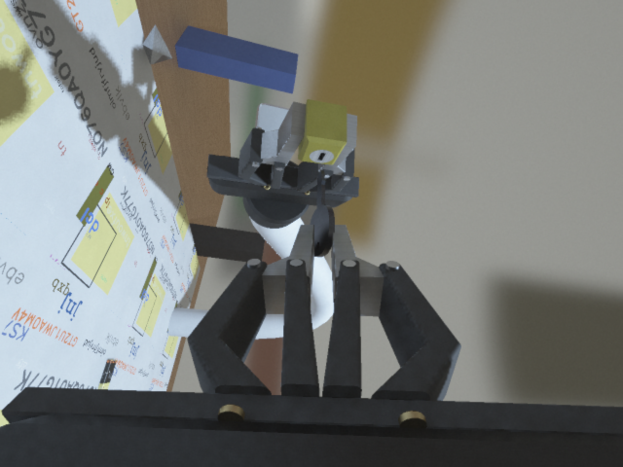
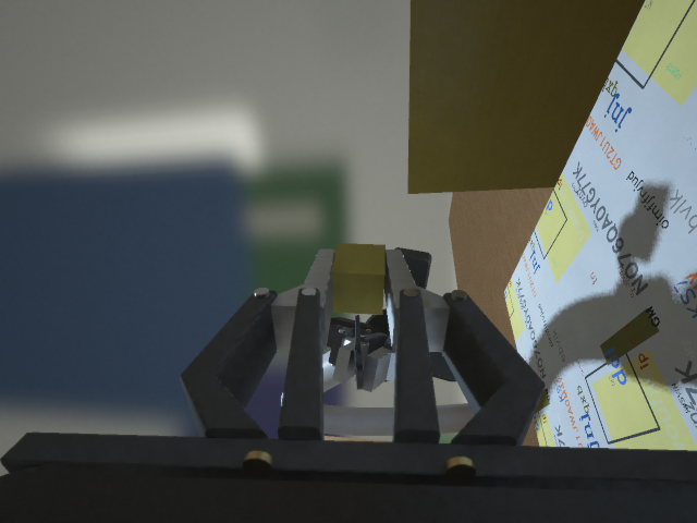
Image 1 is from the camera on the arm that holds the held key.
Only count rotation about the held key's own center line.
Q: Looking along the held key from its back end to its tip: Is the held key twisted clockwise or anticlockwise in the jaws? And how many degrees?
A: 23.9° clockwise
